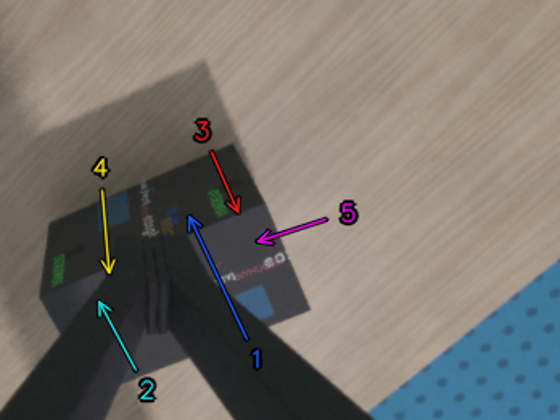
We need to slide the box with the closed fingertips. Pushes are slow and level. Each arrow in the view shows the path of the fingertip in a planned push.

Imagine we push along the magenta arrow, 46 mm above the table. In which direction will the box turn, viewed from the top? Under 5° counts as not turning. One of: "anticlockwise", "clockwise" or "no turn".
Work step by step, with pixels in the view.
The push goes from [326, 219] to [258, 241].
In the view, it goes mostly left.
The center of mass is at [167, 262]. Projected to the push's height, it's at [169, 270].
The push's line passes through the center of mass.
Pushing left, through the center of mass, slides it with almost no turn.
Answer: no turn
